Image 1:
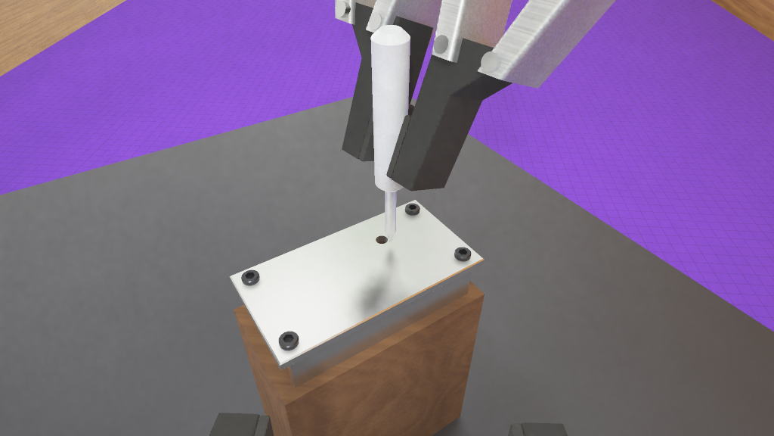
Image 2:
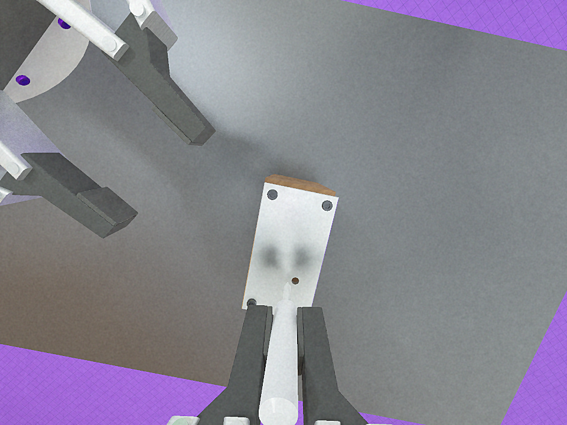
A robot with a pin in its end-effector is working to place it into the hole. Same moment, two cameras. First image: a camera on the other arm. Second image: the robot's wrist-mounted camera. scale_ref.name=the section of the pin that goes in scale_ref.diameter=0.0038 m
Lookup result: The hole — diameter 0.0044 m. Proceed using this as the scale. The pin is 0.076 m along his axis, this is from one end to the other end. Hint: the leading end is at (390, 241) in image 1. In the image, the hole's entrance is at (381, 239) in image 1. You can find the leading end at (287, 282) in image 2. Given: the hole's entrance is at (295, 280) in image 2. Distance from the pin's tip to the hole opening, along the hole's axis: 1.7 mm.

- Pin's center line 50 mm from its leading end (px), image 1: (390, 119)
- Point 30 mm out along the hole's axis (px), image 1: (381, 171)
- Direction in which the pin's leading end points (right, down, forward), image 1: [0.01, 0.74, 0.68]
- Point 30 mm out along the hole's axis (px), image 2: (297, 313)
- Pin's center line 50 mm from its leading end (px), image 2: (283, 345)
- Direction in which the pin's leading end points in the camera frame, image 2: [0.05, -0.15, 0.99]
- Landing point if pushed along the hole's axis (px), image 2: (287, 281)
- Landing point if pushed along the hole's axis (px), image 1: (390, 245)

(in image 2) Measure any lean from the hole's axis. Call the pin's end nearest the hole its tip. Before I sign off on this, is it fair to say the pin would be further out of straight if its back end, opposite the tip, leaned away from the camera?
No

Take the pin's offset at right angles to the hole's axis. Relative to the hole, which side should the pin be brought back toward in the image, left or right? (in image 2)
Right

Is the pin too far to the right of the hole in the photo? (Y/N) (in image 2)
N

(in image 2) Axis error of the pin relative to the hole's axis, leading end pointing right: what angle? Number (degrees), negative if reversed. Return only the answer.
2

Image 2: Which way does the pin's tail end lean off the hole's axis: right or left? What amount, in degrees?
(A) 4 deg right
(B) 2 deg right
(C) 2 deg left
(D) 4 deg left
C
